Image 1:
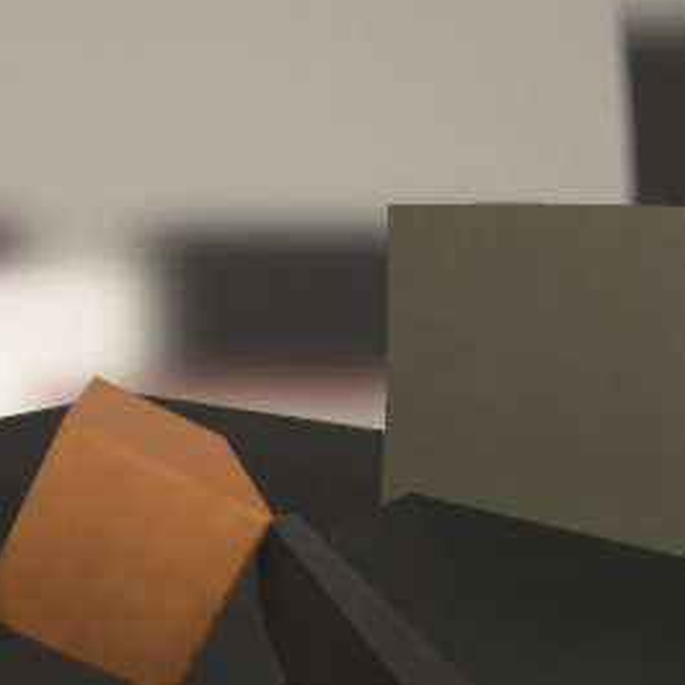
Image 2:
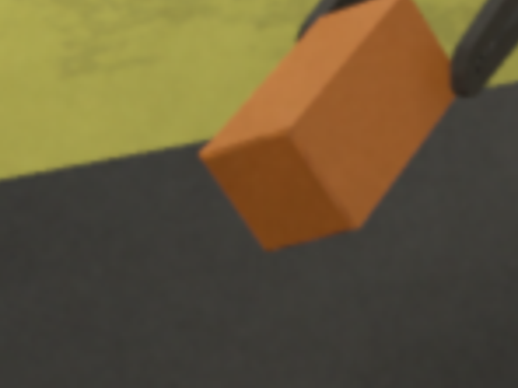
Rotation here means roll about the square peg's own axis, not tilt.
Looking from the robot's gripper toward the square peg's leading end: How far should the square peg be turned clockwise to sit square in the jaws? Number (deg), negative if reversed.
-27
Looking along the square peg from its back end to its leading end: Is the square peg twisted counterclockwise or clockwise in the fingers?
Clockwise
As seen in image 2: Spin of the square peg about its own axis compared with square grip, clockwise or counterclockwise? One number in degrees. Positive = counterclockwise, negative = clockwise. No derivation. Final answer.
+27
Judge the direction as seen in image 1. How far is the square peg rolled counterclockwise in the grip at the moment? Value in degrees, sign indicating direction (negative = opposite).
-27
